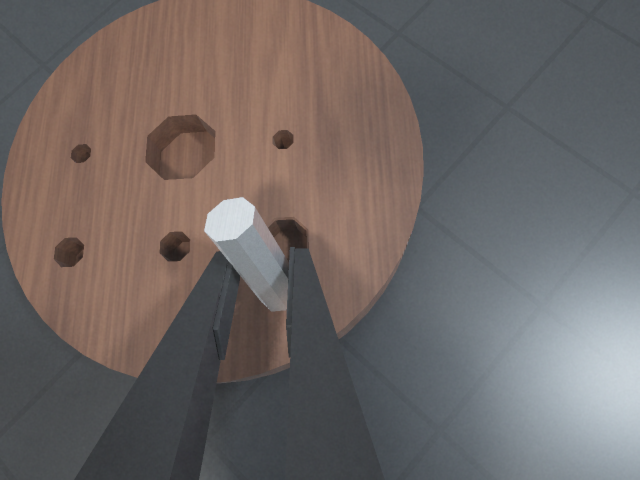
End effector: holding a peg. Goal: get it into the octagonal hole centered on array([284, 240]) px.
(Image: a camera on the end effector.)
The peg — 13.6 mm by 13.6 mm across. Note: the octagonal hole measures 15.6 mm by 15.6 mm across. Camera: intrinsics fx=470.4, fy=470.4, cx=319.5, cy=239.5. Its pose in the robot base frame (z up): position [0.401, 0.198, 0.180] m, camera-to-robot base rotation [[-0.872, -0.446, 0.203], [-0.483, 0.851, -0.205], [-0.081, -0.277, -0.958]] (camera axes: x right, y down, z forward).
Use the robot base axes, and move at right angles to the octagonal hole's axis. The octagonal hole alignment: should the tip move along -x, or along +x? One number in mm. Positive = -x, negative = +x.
-8.9
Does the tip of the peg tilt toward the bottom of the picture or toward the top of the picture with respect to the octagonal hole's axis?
Down
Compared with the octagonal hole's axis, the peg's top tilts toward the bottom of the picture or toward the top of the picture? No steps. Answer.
Up
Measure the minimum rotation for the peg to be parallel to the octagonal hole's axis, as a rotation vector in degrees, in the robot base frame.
[-11, -18, 0]
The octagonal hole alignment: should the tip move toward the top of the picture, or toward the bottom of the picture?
Up
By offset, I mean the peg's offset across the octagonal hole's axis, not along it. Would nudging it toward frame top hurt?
No
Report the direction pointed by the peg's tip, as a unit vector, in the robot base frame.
[-0.31, 0.18, -0.93]
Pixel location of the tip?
[281, 292]
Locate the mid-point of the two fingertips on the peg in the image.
[264, 262]
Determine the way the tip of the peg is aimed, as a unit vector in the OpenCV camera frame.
[0.26, 0.55, 0.79]
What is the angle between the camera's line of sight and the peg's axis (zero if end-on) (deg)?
35
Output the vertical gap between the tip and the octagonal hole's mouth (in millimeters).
2.8
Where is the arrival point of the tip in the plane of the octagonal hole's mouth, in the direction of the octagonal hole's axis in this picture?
[282, 293]
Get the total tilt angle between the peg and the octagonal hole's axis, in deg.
21
